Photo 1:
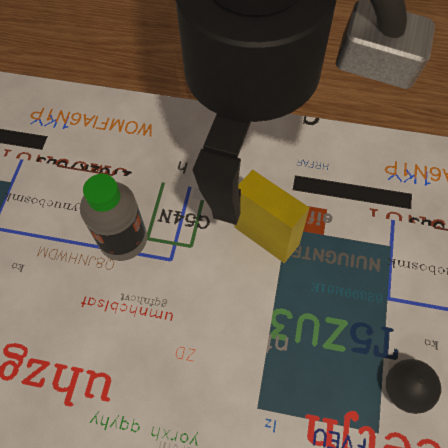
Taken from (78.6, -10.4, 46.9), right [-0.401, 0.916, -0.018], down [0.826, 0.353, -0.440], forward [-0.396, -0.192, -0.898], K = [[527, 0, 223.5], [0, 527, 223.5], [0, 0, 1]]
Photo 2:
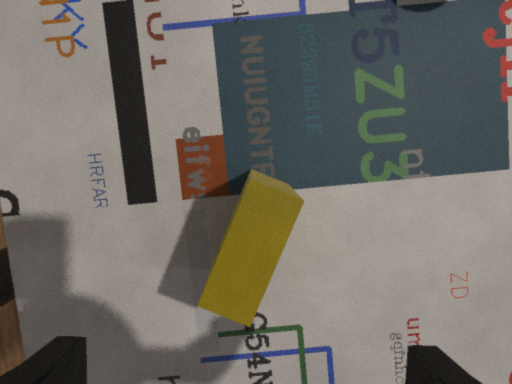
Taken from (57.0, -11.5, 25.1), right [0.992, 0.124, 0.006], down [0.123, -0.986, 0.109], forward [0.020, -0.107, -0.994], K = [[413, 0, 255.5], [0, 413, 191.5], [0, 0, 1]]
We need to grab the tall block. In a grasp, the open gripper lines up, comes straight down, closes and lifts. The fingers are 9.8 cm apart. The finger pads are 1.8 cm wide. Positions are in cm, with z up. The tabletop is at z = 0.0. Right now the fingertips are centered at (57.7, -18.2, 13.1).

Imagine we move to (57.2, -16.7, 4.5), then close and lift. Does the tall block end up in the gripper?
Yes.

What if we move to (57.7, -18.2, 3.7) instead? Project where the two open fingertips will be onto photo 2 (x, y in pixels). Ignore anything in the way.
(157, 272) and (341, 277)

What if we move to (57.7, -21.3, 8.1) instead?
(127, 371) and (352, 377)

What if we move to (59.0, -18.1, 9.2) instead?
(160, 315) and (405, 322)

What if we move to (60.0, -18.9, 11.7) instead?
(169, 369) and (454, 376)

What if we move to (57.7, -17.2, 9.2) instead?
(128, 288) and (373, 295)

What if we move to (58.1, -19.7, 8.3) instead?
(138, 339) and (368, 345)
